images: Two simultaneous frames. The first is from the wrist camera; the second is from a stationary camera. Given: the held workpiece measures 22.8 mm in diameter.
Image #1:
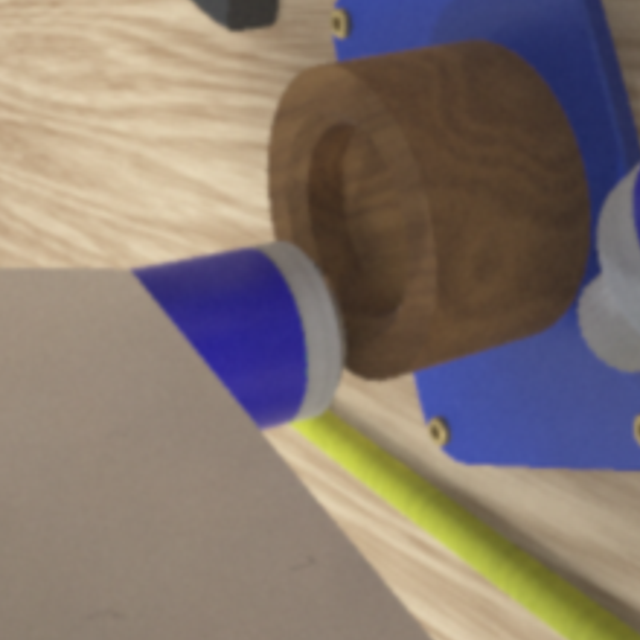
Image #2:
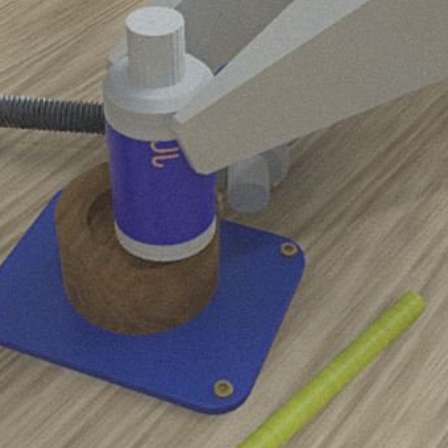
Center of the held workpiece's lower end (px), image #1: [305, 326]
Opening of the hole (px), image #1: [343, 224]
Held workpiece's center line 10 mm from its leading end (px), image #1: [236, 342]
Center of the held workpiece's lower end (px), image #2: [166, 232]
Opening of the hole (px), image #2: [137, 209]
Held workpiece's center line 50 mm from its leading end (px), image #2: [156, 45]
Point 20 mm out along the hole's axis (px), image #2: [133, 146]
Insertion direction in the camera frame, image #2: [-0.01, 0.75, 0.66]
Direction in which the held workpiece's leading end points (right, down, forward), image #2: [0.00, 0.78, 0.63]
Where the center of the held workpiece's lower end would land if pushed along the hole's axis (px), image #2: [166, 245]
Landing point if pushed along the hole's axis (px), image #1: [333, 319]
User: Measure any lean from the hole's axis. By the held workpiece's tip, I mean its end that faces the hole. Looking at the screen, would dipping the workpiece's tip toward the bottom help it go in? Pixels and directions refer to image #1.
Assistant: No
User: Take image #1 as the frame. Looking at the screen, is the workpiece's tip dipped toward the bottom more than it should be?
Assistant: Yes
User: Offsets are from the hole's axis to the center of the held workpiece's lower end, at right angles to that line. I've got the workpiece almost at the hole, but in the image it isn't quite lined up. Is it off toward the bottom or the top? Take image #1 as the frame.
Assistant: bottom
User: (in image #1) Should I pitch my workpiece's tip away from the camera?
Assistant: No.
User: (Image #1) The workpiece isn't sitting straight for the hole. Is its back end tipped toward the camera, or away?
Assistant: Toward
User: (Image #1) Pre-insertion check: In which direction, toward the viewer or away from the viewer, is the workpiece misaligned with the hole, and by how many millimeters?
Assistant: Away from the viewer, 8.5 mm
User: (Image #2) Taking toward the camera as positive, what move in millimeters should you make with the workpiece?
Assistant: -12.5 mm
